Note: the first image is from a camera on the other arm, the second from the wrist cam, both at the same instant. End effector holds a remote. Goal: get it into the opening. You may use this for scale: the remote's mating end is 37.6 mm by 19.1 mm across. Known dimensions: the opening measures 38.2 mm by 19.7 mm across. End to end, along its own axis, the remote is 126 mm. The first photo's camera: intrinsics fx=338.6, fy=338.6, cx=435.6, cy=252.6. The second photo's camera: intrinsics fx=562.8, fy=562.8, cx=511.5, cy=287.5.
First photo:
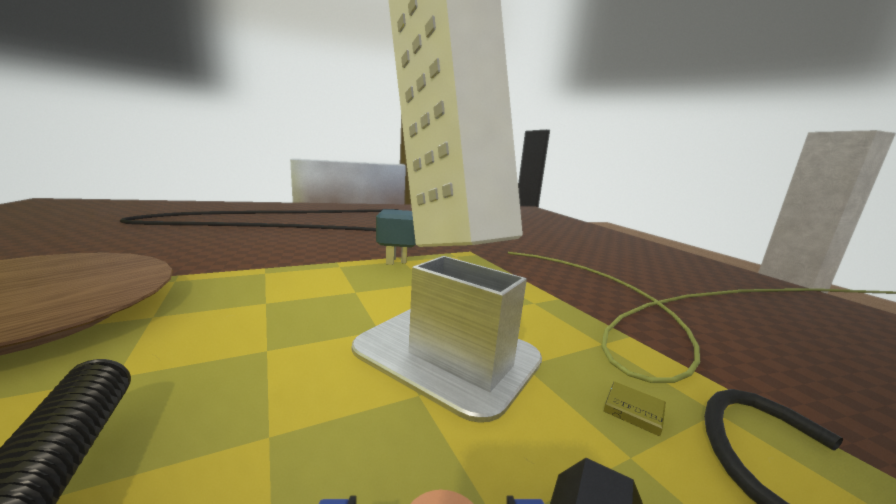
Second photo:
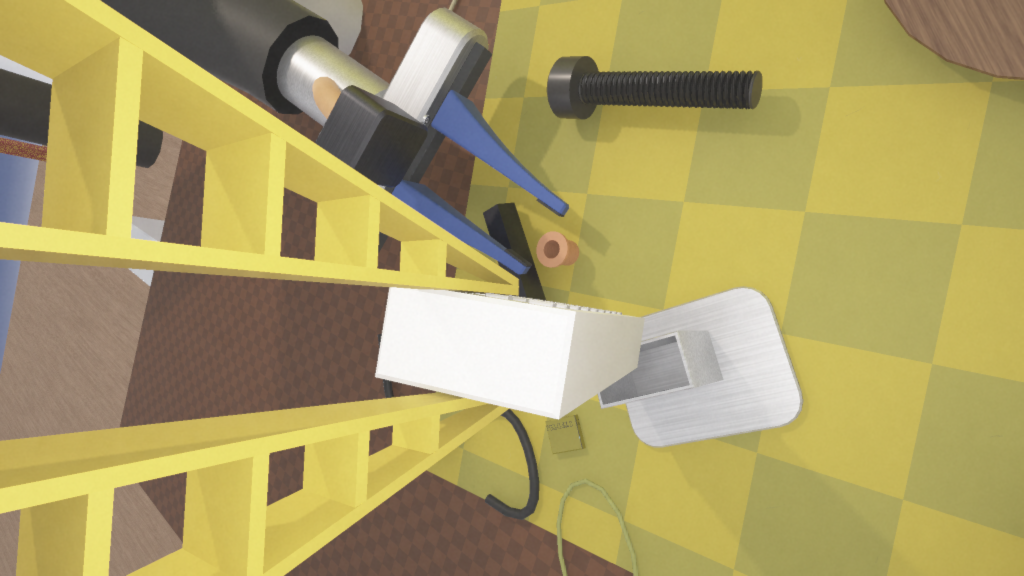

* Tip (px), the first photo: (463, 243)
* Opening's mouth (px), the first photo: (468, 272)
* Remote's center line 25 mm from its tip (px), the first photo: (456, 170)
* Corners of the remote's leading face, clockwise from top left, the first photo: (419, 246), (457, 241), (518, 238), (472, 245)
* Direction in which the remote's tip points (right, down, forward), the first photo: [0.11, 0.99, 0.06]
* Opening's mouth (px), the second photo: (637, 371)
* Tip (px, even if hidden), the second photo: (593, 334)
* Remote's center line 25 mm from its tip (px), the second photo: (580, 335)
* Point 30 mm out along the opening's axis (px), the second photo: (605, 376)
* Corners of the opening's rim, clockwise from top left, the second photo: (591, 358), (675, 335), (689, 385), (602, 404)
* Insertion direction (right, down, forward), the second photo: [0.58, 0.06, 0.82]
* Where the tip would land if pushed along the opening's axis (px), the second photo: (611, 334)
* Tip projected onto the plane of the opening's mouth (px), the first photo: (459, 288)
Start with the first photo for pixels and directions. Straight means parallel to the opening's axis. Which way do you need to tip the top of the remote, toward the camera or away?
toward
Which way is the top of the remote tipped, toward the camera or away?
away
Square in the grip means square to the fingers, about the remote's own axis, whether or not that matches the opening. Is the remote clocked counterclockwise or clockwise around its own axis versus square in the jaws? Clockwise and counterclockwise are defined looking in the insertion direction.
Clockwise
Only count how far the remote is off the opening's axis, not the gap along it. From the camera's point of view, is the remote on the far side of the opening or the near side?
The near side
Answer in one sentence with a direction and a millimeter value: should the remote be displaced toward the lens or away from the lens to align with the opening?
It should be displaced 19 mm away from the lens.
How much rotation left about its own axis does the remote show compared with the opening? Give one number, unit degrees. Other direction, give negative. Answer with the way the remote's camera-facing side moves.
26
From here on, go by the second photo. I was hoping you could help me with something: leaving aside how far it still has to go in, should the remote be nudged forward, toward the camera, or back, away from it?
forward
